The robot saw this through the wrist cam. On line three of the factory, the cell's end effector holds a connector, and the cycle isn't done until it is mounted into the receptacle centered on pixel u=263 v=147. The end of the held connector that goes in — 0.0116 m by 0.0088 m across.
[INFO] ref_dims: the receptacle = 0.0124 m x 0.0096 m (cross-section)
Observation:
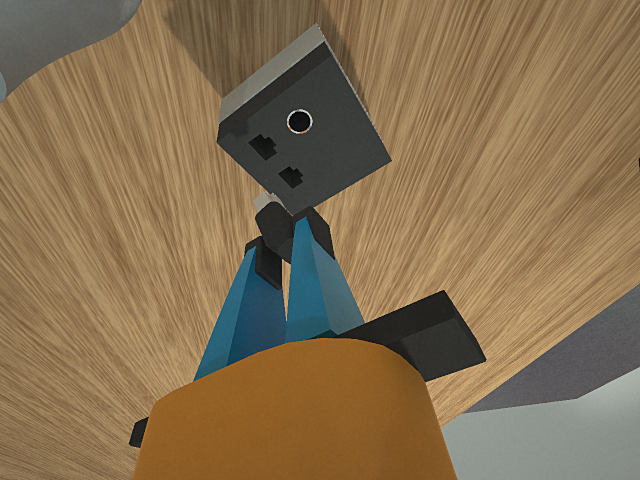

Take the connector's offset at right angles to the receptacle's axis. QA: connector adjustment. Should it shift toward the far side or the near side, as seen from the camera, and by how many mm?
Near side, 11.4 mm
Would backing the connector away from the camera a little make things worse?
Yes
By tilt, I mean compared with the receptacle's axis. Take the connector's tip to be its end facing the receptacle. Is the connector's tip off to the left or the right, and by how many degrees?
The left, 12.1°
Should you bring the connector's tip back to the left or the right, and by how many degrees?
The right, 12.1°
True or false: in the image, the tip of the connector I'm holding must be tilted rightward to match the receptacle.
True
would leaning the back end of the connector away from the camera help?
yes
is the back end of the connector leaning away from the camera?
no
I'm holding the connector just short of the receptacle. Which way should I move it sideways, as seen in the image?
Left.
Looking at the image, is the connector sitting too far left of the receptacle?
No
